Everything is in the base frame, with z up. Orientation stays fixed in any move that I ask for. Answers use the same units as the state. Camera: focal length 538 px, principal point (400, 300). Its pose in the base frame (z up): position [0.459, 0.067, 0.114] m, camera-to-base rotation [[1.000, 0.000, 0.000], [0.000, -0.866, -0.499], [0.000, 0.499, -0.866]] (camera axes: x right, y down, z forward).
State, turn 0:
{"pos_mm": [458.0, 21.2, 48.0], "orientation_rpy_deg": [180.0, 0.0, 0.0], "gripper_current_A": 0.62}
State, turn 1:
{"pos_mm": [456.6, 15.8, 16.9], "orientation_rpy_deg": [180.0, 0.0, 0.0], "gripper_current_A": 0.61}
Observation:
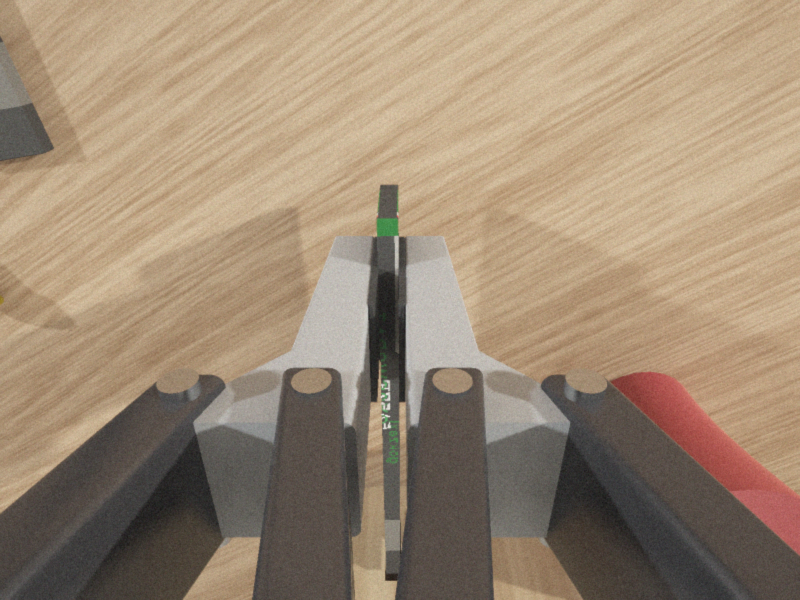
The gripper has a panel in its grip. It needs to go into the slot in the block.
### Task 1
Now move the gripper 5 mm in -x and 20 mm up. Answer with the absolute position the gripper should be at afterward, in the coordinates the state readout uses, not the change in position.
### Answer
[451.6, 15.8, 36.9]
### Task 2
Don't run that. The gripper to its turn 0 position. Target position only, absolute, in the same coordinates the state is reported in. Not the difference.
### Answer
[458.0, 21.2, 48.0]
